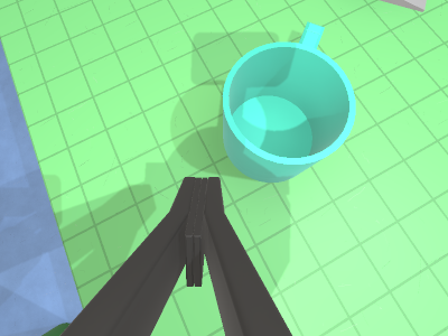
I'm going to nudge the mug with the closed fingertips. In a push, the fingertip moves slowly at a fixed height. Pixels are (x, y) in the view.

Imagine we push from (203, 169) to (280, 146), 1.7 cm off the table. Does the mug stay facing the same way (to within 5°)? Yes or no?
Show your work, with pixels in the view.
In the view, it goes mostly right.
The center of mass is at (278, 115). Projected to the push's height, it's at (274, 122).
The push's line passes below the center of mass.
Pushing right, below the center of mass, turns it counterclockwise.
Answer: No
